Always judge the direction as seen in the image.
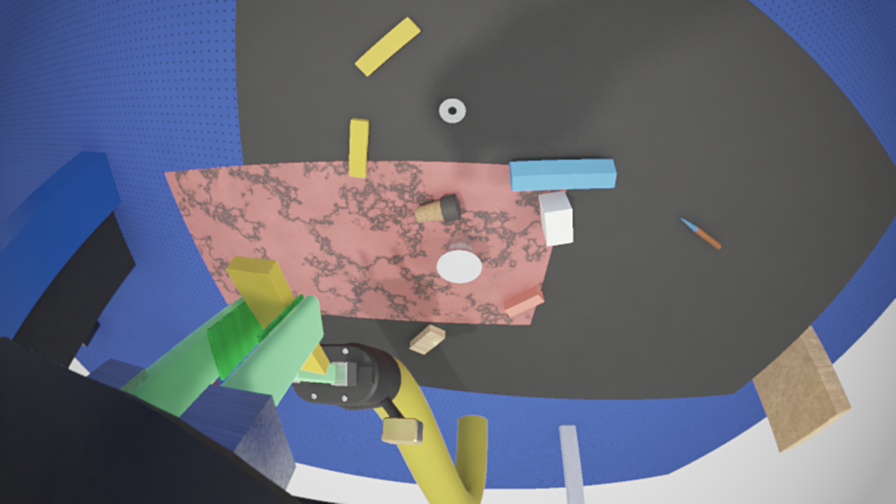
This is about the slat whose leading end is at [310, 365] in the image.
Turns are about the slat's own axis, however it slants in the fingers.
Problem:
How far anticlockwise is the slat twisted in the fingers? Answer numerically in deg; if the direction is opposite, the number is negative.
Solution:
-6.7
